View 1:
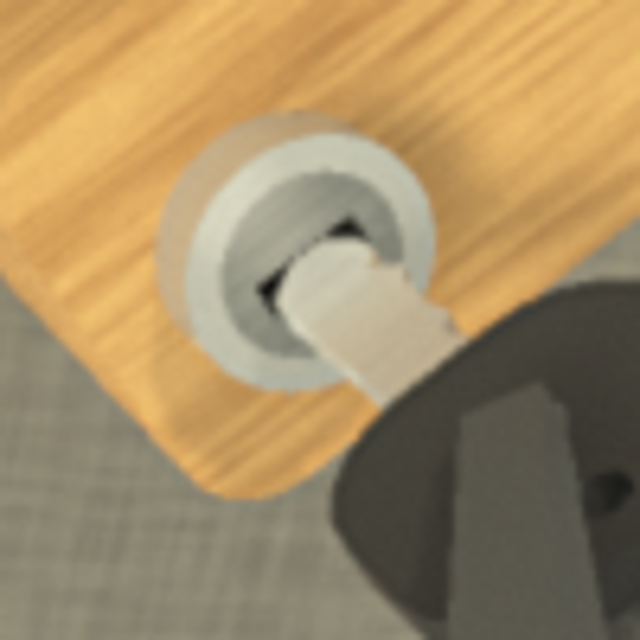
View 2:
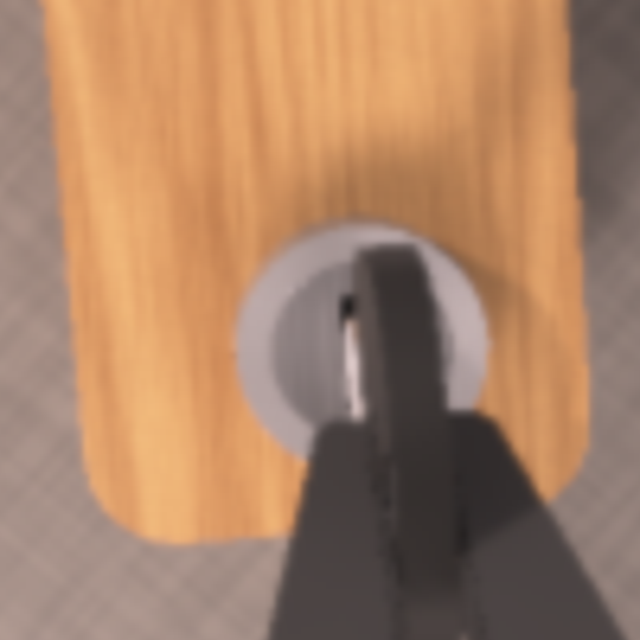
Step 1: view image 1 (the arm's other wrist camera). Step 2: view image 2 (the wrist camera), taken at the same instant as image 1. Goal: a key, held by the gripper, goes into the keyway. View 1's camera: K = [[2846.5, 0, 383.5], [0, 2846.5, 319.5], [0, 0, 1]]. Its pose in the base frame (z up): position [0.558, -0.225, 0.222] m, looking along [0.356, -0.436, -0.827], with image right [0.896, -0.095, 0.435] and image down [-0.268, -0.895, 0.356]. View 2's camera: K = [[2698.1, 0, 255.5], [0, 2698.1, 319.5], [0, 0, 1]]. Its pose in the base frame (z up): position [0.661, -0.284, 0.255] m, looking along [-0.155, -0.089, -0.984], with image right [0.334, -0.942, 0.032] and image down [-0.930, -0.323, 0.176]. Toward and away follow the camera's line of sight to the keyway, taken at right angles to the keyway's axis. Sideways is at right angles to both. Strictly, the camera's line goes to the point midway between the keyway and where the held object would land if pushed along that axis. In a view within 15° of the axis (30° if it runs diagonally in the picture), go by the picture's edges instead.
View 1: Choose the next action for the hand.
It's lined up and straight, so slide it straight in.
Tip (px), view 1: [314, 265]
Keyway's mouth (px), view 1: [312, 265]
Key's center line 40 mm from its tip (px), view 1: [584, 490]
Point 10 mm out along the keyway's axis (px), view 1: [371, 313]
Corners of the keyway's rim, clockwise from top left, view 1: [253, 287], [351, 211], [371, 243], [274, 318]
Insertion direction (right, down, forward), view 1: [-0.43, -0.36, 0.83]
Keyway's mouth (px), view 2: [362, 351]
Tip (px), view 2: [362, 350]
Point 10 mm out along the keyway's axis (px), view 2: [371, 375]
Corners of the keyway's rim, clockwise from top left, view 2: [338, 296], [378, 293], [386, 405], [346, 408]
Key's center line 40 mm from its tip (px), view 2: [410, 466]
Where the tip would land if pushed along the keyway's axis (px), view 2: [362, 350]
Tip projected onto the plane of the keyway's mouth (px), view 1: [313, 264]
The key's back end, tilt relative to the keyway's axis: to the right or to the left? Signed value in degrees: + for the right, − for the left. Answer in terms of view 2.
0
